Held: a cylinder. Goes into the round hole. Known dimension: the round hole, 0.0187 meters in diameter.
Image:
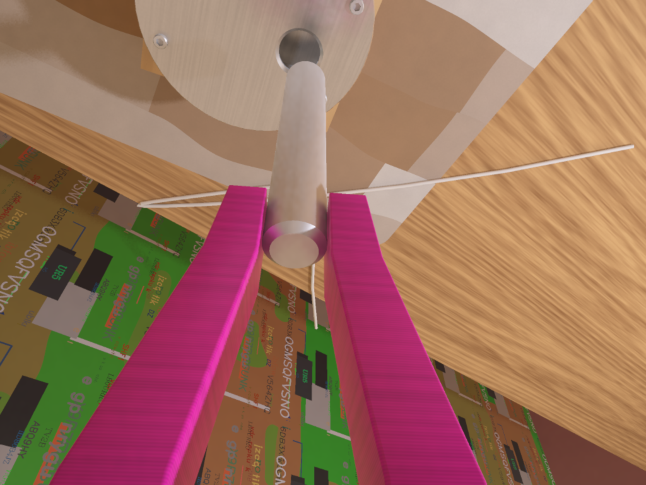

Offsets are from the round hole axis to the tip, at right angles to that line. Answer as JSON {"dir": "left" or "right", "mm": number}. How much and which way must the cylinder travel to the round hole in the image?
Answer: {"dir": "left", "mm": 3.6}

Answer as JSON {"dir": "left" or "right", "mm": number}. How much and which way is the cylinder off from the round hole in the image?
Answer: {"dir": "right", "mm": 3.6}

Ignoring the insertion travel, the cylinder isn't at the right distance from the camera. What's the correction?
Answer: Move it farther from the camera.

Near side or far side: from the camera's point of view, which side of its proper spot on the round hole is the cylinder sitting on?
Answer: Near side

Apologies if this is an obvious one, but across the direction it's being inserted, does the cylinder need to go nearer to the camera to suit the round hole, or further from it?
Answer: further
